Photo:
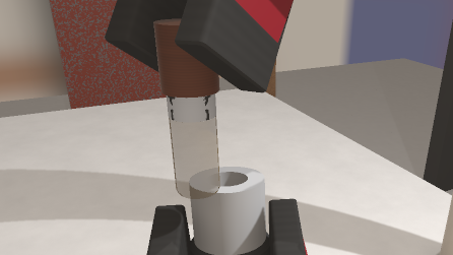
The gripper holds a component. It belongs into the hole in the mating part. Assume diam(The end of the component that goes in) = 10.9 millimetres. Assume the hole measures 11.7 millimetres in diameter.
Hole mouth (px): (227, 178)
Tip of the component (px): (198, 189)
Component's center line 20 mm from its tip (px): (192, 113)
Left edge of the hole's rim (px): (206, 180)
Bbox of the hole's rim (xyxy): [206, 171, 247, 186]
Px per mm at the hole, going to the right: 3.6
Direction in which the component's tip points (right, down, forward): [-0.02, 0.90, 0.43]
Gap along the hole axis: 2 mm
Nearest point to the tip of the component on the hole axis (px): (226, 171)
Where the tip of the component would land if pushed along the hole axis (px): (199, 197)
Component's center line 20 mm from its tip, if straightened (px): (192, 111)
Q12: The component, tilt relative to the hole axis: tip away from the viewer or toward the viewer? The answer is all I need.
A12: Away
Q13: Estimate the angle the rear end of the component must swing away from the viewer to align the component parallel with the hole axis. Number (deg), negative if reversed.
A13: +5
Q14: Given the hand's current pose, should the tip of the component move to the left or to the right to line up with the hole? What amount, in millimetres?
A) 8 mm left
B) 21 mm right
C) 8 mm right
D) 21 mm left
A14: C
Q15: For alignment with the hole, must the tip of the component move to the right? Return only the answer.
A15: Yes
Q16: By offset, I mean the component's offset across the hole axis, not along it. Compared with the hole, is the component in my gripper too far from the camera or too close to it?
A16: It's too close to the camera.
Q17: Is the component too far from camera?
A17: No
